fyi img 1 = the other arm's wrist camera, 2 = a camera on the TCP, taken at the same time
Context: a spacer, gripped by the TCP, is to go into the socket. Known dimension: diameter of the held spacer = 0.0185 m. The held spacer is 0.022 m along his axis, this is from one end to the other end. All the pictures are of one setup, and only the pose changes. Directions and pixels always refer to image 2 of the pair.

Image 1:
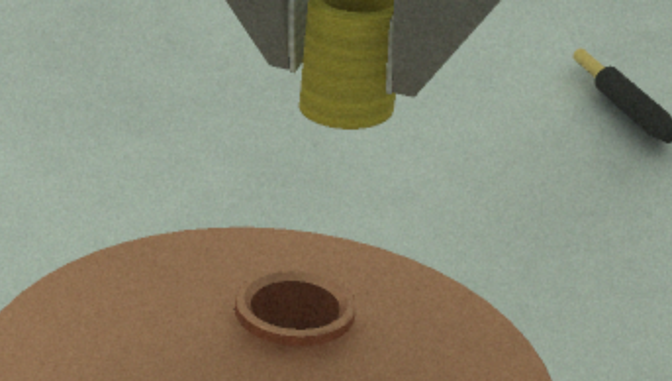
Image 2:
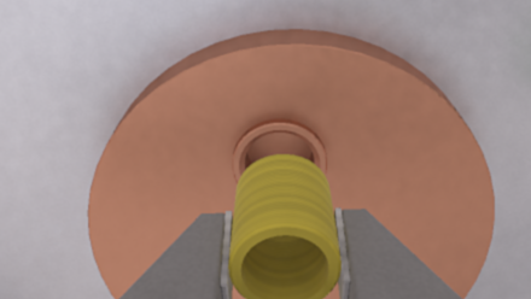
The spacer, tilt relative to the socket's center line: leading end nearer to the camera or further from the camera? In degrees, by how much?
1° nearer

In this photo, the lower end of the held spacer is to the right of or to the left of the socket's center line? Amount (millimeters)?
1 mm right

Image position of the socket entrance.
[279, 166]

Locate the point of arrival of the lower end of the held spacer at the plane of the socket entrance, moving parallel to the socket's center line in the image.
[280, 116]

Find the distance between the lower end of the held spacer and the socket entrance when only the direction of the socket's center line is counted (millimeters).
37

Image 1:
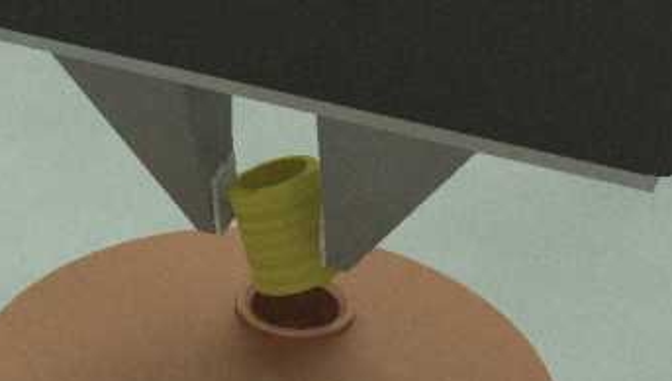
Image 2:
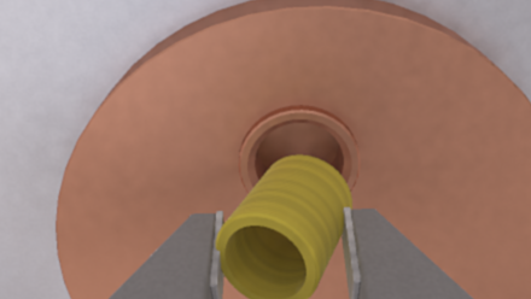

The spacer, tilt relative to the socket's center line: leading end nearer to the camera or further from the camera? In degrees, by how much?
2° further

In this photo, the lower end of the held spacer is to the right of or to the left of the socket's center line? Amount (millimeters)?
1 mm right

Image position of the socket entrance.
[299, 166]

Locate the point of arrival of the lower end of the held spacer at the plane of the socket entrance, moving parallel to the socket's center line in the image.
[304, 177]

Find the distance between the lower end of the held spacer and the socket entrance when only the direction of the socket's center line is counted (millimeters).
8

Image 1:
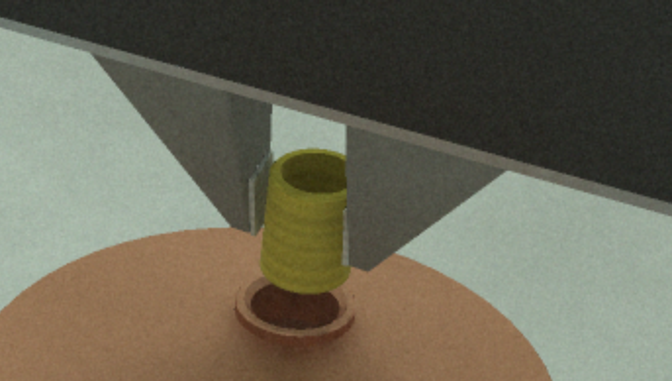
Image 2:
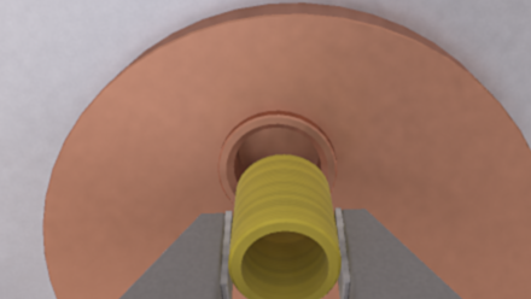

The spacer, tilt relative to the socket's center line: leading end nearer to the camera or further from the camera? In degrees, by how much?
3° nearer

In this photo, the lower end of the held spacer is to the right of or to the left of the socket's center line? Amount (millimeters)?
2 mm right

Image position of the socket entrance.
[277, 171]

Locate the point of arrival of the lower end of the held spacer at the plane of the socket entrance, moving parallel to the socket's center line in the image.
[284, 175]

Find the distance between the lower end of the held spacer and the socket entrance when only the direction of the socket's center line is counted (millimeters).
9

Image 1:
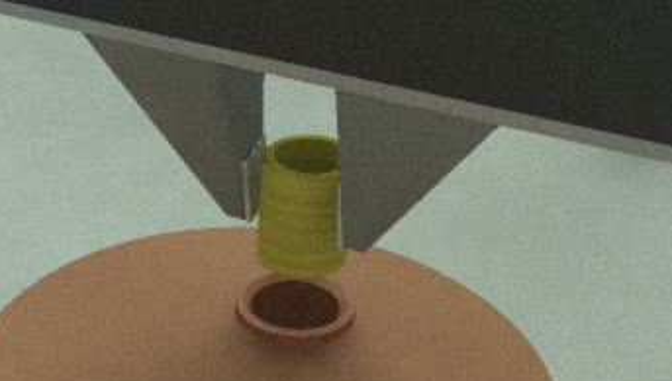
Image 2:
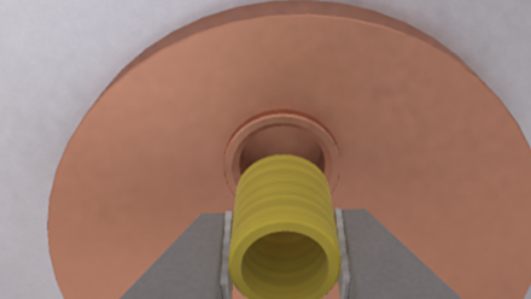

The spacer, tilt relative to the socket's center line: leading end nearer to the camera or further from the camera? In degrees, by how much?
0°

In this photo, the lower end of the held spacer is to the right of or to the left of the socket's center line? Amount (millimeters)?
0 mm

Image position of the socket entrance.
[282, 168]

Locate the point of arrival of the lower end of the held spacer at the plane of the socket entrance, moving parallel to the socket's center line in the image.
[282, 168]

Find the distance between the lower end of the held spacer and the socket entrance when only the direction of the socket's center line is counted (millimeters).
11

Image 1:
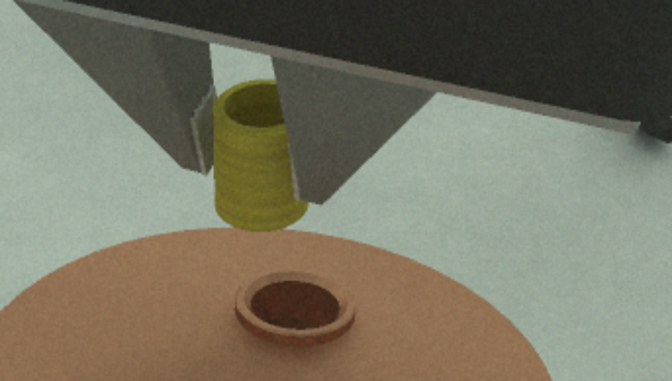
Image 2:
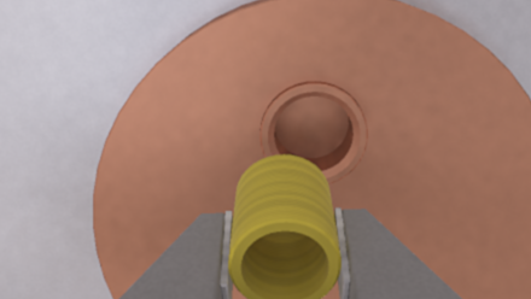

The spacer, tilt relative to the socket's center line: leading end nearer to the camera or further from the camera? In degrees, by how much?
8° nearer

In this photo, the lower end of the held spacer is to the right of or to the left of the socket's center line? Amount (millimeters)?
8 mm left

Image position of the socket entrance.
[314, 136]

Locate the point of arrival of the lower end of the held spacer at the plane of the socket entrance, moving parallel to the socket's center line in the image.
[282, 156]

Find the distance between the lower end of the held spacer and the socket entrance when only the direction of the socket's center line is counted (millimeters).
23
